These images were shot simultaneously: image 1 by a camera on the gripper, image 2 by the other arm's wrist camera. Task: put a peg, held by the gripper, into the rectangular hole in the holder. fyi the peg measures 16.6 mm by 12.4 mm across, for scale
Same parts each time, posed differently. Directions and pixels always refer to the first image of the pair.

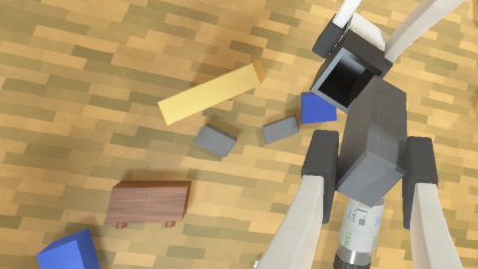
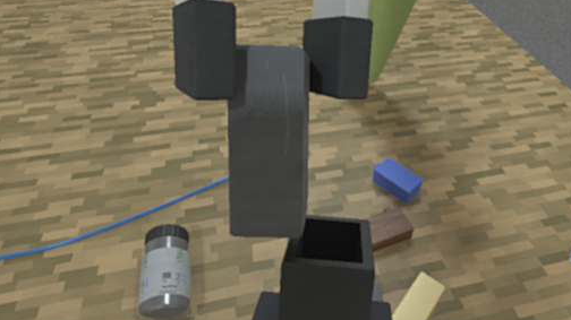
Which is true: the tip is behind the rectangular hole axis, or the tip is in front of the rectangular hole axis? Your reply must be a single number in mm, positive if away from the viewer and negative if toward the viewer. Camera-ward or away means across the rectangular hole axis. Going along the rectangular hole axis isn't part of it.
2.3
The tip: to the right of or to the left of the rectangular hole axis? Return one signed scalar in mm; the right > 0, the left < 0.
11.6
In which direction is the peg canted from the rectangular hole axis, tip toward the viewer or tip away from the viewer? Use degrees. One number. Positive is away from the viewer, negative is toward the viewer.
-8
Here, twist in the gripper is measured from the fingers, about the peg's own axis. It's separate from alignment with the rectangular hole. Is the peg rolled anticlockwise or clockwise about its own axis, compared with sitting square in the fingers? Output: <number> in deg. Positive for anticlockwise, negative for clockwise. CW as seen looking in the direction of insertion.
-29
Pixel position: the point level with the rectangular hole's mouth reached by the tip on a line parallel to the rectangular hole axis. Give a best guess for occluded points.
(377, 93)

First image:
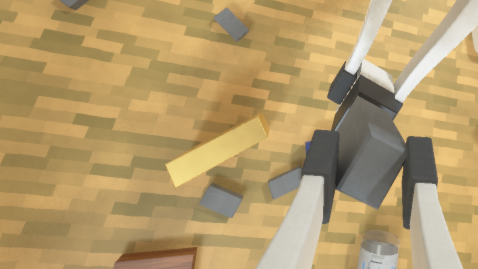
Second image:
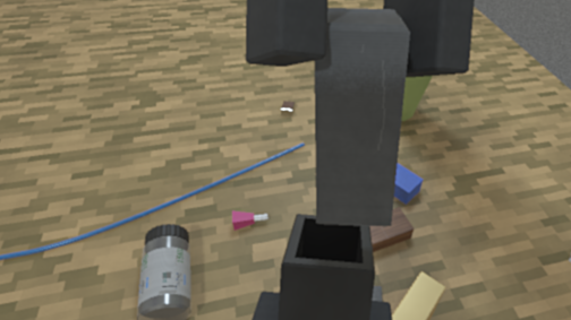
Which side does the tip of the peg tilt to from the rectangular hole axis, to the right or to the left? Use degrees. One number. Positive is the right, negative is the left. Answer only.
-8
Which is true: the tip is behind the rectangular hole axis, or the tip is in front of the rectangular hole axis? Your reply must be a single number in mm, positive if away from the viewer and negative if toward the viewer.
-5.8
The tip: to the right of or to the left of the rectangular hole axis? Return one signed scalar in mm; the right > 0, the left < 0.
-1.1
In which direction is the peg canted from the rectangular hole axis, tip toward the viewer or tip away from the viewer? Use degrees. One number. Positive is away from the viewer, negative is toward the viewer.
9
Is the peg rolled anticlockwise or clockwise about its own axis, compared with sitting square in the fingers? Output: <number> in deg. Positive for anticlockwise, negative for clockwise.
-27
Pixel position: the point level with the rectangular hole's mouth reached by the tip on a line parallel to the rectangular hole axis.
(361, 109)

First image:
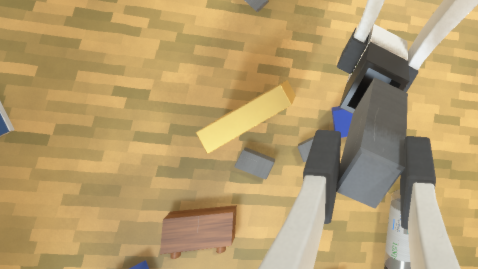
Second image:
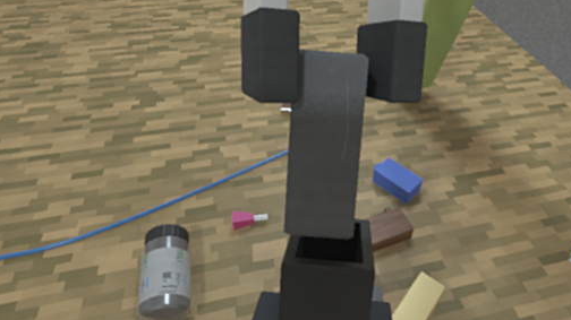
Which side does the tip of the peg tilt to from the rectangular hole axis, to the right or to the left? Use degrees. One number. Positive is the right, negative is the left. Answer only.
2
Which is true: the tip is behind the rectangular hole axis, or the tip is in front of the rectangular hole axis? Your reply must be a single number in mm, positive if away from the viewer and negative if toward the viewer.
0.2
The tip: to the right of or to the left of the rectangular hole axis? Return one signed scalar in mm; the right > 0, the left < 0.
2.5
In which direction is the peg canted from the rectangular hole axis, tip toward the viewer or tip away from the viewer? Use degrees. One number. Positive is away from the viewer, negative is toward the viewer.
-6
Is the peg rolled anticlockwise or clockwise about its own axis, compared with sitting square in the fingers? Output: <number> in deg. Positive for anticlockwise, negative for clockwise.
-23
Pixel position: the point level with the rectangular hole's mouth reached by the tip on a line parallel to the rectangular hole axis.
(380, 96)

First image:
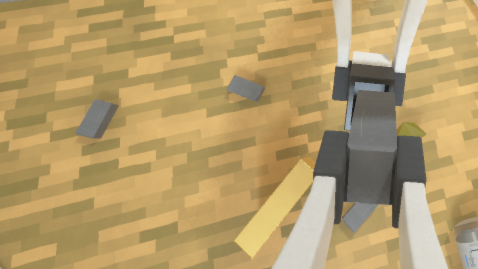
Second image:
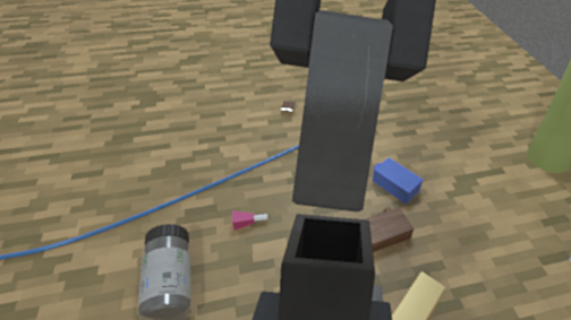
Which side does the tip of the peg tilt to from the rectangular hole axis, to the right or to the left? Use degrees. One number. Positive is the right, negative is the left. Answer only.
4
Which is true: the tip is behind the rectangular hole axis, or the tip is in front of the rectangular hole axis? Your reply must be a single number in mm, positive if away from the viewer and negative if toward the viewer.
-1.3
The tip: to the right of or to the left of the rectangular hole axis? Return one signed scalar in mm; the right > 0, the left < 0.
1.8
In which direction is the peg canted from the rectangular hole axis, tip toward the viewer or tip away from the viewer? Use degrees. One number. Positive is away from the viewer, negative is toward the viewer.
-5
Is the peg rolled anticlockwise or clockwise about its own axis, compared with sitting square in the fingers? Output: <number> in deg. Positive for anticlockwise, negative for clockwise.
0
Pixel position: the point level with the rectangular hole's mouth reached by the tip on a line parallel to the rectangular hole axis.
(374, 101)

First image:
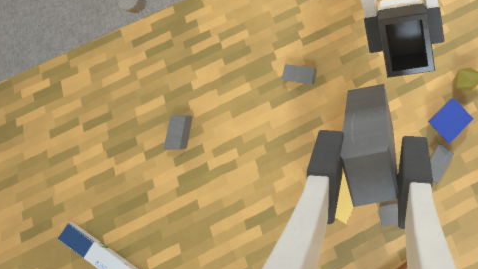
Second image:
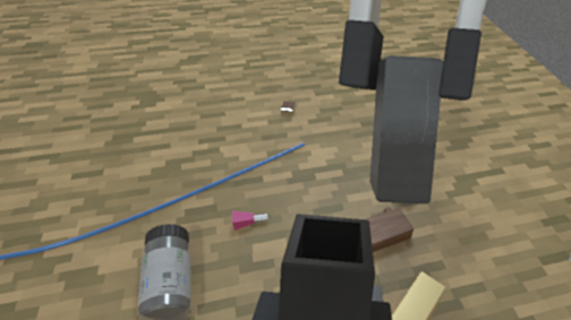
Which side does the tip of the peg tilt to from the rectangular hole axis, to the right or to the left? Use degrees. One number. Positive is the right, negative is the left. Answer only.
-3
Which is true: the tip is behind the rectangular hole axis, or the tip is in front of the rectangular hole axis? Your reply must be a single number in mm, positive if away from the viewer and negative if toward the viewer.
20.6
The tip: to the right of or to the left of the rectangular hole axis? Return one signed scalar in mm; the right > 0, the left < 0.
-12.4
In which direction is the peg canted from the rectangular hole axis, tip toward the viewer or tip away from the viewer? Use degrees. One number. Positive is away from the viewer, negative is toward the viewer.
-5
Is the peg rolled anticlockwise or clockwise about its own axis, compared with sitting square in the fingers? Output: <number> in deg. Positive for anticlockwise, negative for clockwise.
15
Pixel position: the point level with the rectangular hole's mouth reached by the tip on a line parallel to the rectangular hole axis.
(371, 102)
